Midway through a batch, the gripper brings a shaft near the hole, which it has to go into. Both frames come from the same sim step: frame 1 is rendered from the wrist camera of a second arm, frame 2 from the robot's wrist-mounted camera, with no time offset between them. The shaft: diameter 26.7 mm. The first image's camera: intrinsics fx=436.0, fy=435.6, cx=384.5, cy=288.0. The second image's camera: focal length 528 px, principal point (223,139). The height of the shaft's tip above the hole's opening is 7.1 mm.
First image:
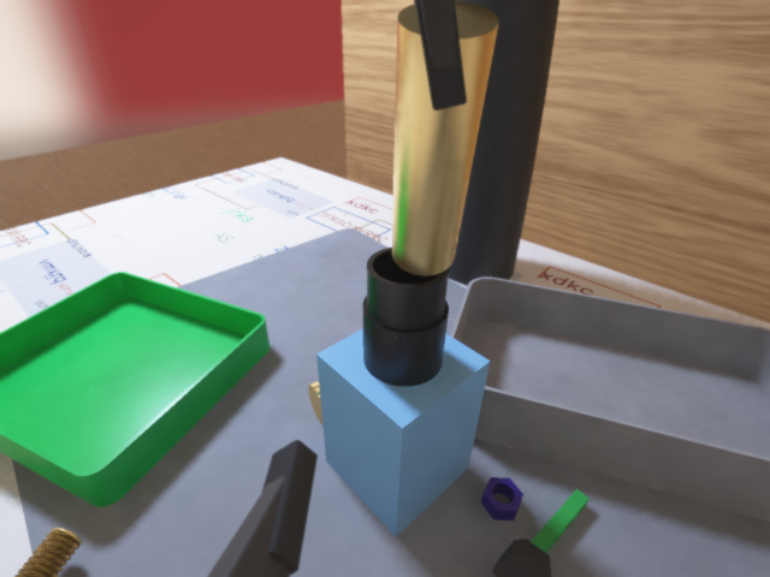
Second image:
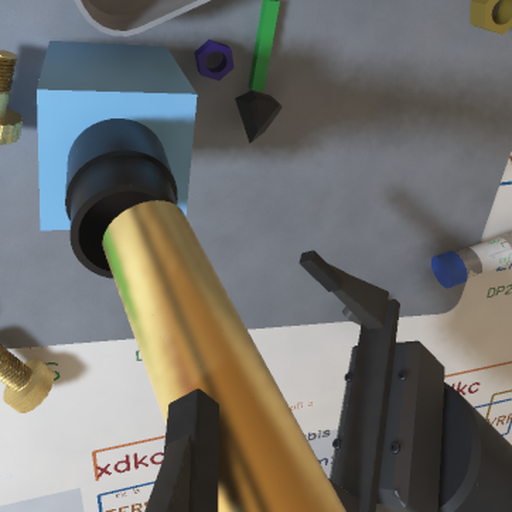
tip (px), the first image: (423,251)
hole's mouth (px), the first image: (407,265)
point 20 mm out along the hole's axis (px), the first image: (410,222)
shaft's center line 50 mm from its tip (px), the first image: (434,148)
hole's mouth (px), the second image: (127,233)
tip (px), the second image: (145,233)
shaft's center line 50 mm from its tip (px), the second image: (209,376)
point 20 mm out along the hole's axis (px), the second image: (133,270)
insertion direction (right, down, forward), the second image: [-0.24, -0.38, 0.89]
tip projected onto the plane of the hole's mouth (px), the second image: (143,222)
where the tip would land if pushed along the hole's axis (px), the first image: (422,266)
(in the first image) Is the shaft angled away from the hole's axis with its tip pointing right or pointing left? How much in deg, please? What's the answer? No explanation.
left, 0.9 degrees
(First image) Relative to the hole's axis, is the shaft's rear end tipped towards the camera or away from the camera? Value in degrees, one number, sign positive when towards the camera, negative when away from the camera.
+17.7
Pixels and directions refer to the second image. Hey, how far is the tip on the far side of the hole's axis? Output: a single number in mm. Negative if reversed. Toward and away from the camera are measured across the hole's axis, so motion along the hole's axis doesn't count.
-3.1
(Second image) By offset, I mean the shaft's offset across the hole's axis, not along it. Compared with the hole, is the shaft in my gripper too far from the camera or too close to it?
It's too close to the camera.
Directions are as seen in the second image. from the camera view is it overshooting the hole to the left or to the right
to the right
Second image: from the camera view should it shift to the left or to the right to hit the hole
to the left
